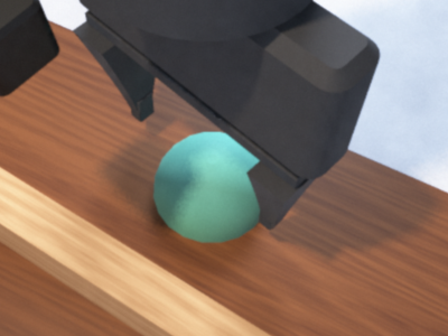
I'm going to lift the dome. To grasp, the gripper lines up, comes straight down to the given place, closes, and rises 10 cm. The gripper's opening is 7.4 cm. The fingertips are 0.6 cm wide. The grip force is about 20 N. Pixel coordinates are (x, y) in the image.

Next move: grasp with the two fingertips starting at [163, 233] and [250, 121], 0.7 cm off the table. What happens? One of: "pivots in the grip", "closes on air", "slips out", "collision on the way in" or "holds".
holds
